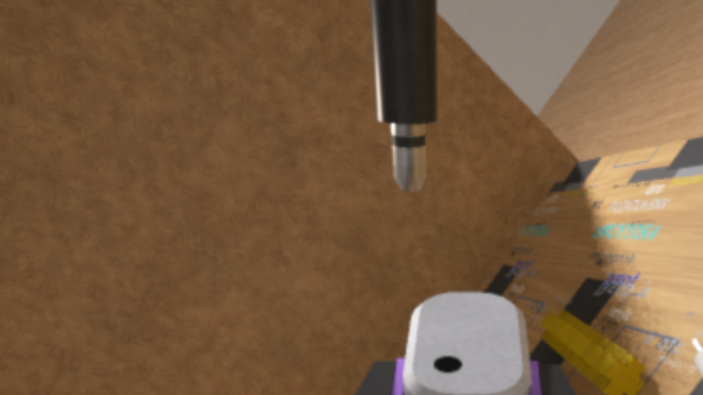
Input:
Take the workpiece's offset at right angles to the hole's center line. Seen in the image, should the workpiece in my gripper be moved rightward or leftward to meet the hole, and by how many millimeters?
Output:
Rightward, 4.0 mm

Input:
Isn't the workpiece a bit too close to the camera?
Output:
No

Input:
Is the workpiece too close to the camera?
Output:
No.

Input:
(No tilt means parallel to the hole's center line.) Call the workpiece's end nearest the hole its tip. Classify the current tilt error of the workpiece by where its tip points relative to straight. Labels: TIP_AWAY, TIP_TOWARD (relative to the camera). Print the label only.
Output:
TIP_TOWARD
